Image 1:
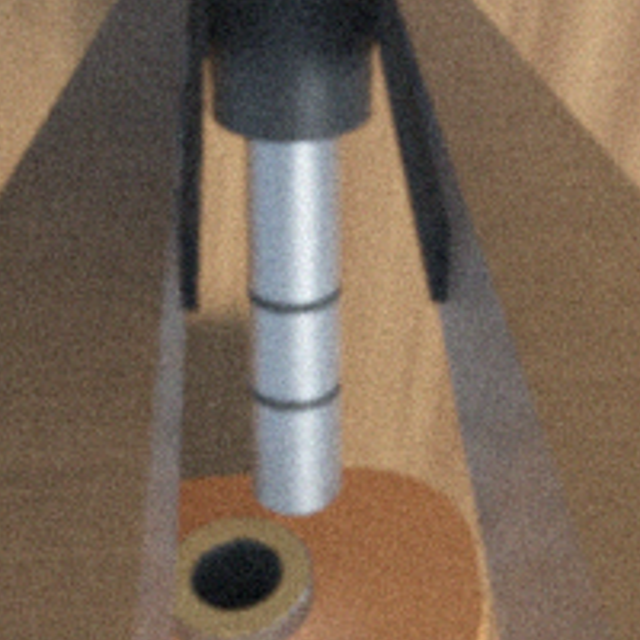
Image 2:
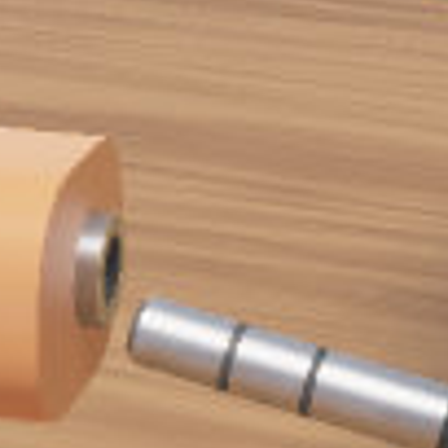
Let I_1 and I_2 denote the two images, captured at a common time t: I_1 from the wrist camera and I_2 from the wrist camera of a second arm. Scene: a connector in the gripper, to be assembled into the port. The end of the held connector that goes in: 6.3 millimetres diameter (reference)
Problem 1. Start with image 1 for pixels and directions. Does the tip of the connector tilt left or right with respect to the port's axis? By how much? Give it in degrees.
5 degrees left

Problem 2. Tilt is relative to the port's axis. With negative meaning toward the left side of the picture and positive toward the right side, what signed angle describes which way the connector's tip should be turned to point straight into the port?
+5°

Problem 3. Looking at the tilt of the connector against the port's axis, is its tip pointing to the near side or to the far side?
near side

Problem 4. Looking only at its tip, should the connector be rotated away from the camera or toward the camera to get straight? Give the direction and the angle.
Away from the camera, 10°

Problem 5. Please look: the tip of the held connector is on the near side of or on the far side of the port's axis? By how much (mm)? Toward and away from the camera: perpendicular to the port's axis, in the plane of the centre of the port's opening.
3 mm to the far side

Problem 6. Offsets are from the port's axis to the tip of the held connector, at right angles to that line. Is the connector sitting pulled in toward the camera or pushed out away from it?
Pushed out away from the camera, 3 mm.
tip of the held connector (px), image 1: (296, 496)
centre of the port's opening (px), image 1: (236, 574)
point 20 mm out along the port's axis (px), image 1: (207, 358)
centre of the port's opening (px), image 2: (111, 270)
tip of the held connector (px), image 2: (135, 327)
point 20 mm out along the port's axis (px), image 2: (328, 292)
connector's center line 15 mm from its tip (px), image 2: (293, 376)
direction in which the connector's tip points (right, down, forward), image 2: [-0.94, -0.28, 0.18]
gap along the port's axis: 3 mm
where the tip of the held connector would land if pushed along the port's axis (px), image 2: (98, 323)
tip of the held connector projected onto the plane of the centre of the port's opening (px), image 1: (299, 529)
